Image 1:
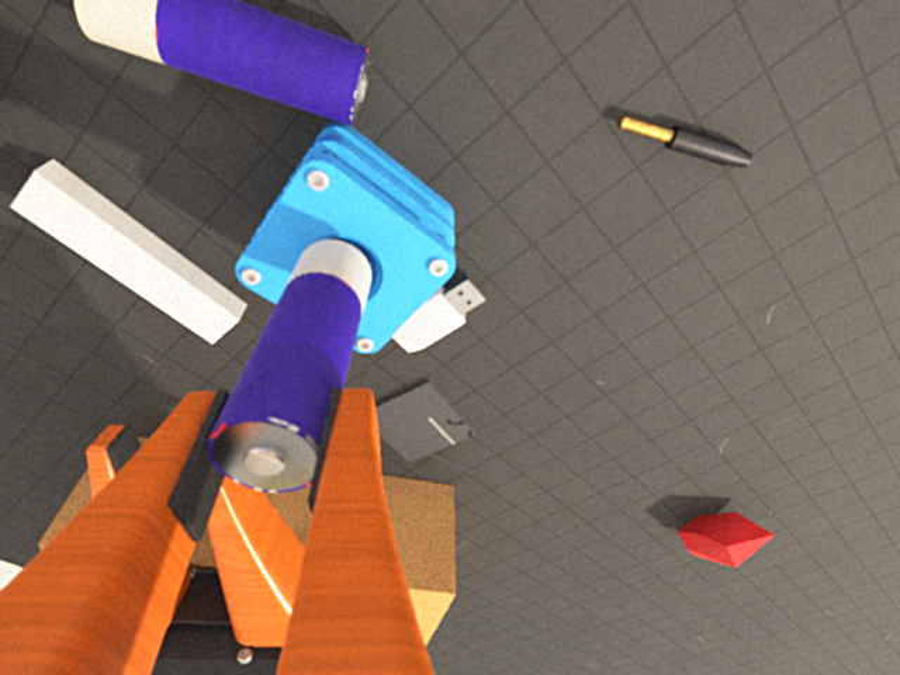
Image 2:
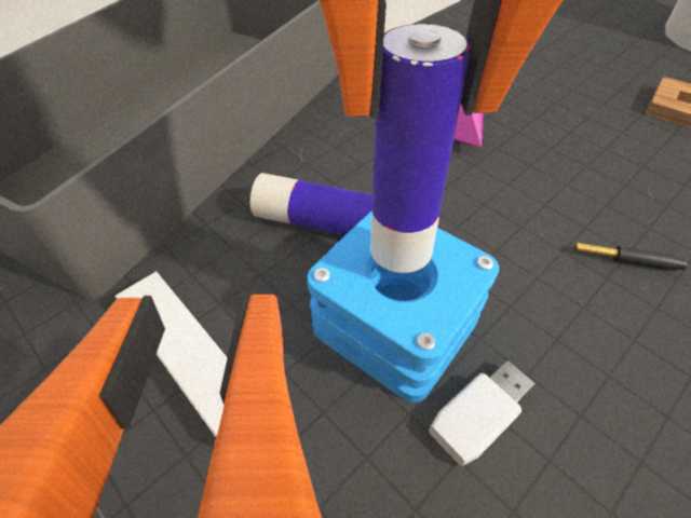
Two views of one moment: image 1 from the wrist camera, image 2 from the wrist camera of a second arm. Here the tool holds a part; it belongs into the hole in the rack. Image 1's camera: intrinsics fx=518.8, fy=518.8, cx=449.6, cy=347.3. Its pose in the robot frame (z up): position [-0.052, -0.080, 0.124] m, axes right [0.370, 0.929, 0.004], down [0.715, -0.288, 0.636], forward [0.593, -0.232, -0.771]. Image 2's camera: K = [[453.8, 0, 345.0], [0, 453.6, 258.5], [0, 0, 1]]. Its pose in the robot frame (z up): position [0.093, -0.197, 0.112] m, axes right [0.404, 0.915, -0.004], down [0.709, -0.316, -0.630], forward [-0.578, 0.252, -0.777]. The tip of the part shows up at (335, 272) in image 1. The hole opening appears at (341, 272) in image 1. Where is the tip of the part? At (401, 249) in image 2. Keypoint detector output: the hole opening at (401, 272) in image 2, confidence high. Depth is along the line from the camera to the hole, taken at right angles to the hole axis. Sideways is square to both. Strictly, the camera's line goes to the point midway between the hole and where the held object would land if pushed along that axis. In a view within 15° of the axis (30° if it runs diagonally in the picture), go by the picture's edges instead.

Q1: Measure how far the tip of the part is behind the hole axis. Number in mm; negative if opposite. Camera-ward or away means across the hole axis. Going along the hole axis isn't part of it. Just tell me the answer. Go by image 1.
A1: -3.9
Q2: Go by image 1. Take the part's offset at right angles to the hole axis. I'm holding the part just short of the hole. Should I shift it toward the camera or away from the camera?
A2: I should shift it away from the camera.
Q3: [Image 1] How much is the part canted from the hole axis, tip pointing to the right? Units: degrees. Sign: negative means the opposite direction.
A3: 1
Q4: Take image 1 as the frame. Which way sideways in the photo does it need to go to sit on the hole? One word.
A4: right
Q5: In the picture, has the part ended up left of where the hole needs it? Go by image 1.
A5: Yes
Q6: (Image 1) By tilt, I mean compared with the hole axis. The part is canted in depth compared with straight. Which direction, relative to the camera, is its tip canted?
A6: Away from the camera
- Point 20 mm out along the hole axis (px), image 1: (330, 310)
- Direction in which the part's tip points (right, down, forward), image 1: [0.01, -0.61, 0.79]
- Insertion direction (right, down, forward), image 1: [0.00, -0.64, 0.77]
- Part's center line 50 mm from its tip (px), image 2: (415, 120)
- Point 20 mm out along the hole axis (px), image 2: (407, 233)
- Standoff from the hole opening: 7.0 mm
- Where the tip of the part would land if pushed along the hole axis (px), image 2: (399, 262)
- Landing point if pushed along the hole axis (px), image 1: (339, 260)
